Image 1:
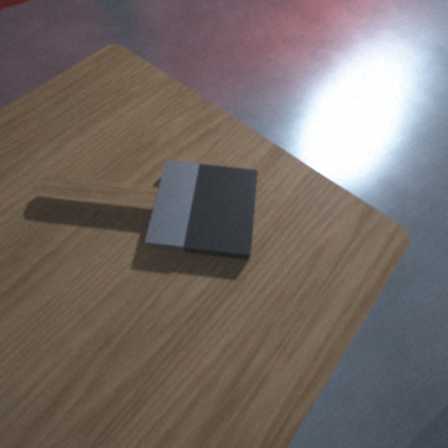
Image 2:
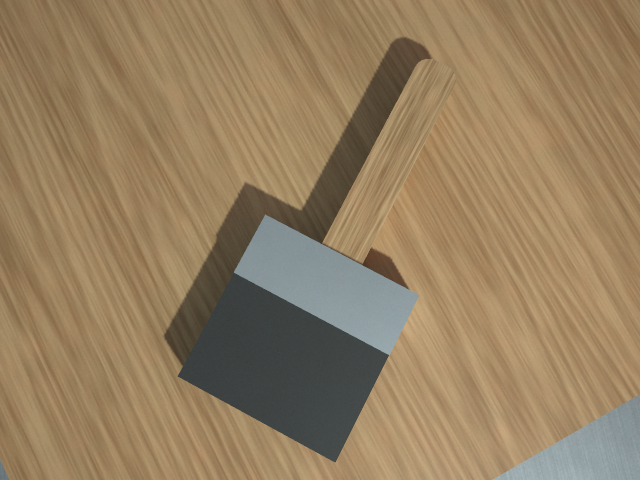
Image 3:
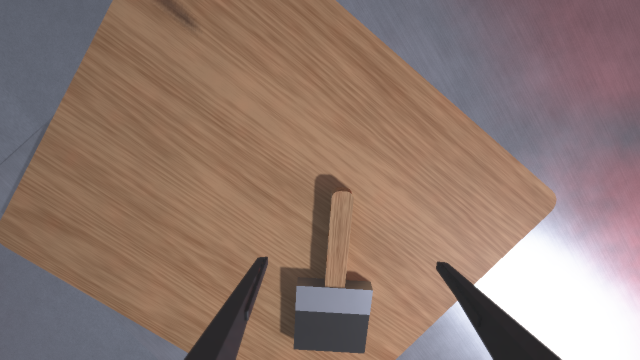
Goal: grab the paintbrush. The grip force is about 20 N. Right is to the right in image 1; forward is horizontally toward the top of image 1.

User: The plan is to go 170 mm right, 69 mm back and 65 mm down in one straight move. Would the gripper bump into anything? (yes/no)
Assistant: no
